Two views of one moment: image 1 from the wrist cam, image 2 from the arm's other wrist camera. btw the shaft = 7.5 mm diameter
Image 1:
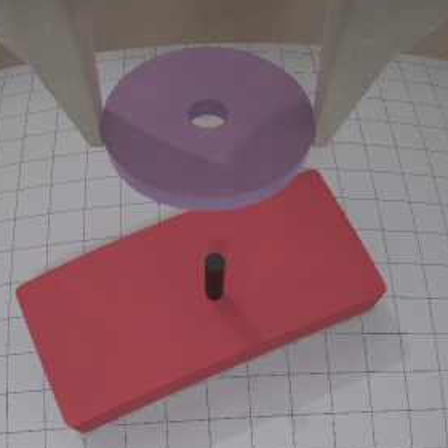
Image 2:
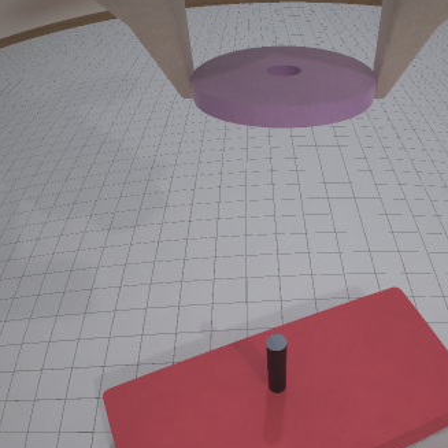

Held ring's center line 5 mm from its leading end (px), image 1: (208, 113)
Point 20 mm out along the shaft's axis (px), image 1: (215, 236)
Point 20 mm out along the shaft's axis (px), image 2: (275, 305)
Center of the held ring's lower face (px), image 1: (208, 128)
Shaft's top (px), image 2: (276, 342)
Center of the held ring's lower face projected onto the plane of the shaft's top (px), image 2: (283, 320)
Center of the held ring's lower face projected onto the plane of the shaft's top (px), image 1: (208, 286)
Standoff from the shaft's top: 88.3 mm
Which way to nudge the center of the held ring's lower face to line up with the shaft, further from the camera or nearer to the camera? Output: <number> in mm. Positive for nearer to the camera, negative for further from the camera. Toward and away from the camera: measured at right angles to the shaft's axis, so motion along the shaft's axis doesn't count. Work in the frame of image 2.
10.1
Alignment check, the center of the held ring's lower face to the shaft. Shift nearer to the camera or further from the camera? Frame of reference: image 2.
Nearer
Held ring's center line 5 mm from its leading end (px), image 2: (283, 71)
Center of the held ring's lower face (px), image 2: (283, 90)
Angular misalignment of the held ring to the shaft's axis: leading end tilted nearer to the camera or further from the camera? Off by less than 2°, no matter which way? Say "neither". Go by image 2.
neither
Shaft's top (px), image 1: (215, 261)
